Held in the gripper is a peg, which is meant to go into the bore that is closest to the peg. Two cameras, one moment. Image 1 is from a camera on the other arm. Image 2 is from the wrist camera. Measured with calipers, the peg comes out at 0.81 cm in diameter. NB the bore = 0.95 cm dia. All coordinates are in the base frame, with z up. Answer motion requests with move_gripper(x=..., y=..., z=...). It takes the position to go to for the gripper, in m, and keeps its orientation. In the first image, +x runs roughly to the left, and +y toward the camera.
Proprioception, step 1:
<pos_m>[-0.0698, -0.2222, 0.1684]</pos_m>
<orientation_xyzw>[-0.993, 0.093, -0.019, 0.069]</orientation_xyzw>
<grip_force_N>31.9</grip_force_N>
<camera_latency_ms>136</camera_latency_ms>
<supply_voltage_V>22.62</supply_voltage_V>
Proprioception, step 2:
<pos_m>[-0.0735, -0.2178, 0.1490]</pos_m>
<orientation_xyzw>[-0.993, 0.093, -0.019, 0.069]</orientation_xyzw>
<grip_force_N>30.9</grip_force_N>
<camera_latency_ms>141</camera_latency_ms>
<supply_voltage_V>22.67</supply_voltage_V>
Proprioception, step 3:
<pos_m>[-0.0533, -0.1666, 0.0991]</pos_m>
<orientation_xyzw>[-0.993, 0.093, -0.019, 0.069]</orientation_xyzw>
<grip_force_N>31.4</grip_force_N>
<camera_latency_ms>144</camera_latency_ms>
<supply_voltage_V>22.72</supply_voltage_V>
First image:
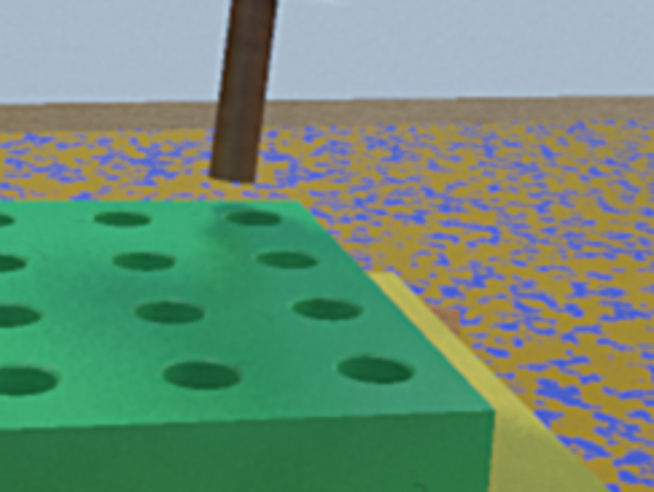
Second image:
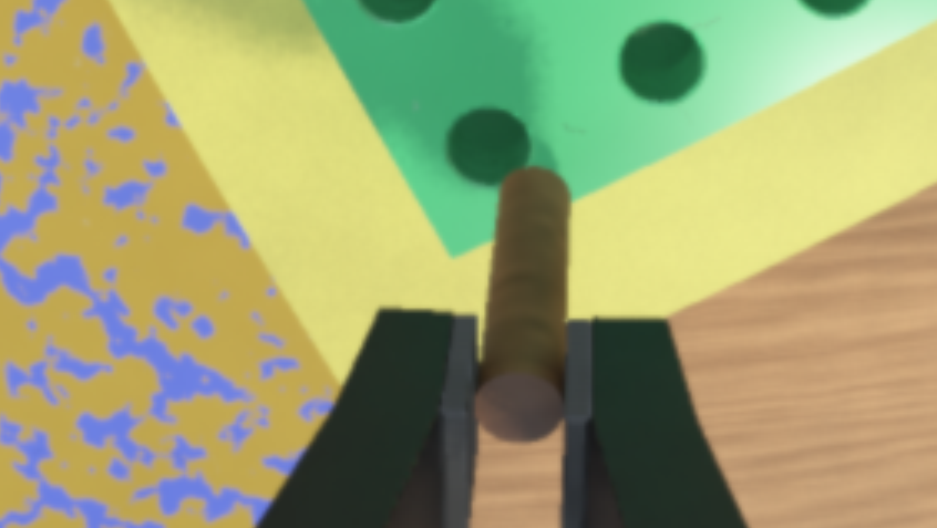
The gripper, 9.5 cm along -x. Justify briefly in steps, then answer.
Now at [-0.0533, -0.1666, 0.0991]
Move by [-0.0950, 0.0000, 0.0000]
x: -0.0533 - 0.0950 = -0.1483
y: -0.1666 + 0.0000 = -0.1666
z: 0.0991 + 0.0000 = 0.0991
Answer: move_gripper(x=-0.1483, y=-0.1666, z=0.0991)
